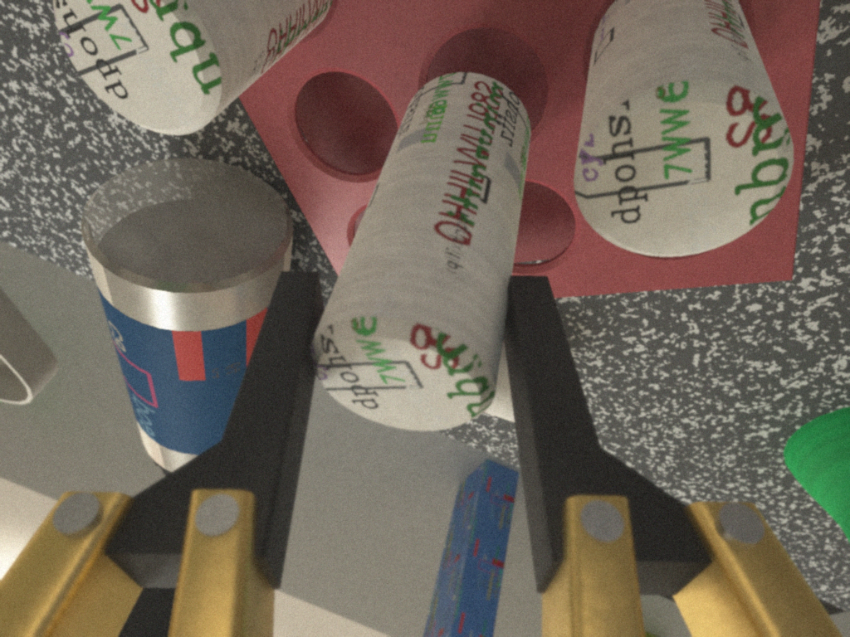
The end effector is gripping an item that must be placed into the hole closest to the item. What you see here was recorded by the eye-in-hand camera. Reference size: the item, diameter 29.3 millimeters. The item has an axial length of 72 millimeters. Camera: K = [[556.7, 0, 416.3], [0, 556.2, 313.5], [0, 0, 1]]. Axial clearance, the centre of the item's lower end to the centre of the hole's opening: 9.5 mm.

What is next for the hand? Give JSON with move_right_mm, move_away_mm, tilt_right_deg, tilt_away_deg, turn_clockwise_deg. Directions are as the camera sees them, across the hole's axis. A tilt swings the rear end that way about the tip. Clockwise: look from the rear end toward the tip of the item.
{"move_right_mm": 0.5, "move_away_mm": -4.4, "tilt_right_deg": -5, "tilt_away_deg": -3, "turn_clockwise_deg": 0}
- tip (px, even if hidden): (467, 129)
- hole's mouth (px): (484, 95)
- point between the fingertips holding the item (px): (413, 297)
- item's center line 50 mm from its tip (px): (425, 285)
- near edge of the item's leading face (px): (488, 81)
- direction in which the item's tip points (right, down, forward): [0.20, -0.76, 0.62]
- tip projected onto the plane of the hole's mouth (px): (475, 111)
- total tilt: 6°
